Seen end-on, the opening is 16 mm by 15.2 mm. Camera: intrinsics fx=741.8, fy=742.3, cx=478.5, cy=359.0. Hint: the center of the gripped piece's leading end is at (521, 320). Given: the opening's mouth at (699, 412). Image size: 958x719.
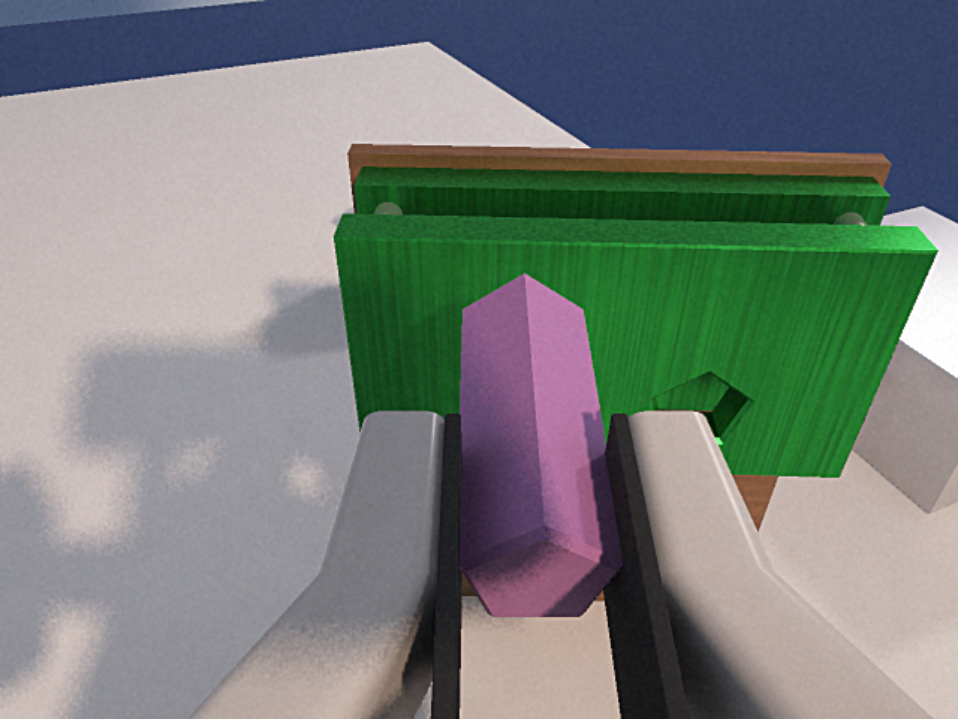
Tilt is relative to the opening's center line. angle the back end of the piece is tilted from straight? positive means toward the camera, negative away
-4°
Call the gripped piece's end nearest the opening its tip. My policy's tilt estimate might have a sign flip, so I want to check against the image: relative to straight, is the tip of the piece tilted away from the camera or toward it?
The tip is tilted toward the camera.
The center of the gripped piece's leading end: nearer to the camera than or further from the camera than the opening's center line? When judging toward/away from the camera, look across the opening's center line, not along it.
nearer
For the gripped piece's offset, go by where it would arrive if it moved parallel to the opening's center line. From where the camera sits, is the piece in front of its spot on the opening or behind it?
in front
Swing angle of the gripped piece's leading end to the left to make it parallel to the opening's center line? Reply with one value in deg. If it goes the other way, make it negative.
-2
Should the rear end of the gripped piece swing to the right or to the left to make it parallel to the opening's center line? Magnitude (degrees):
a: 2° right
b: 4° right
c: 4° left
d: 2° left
d
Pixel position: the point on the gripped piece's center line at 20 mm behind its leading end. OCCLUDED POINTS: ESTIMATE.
(529, 432)
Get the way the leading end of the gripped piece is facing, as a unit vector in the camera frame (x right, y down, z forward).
[0.00, -0.67, 0.75]
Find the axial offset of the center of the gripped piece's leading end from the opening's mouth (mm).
17.8
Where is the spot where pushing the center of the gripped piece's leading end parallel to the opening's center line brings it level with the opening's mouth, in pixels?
(521, 253)
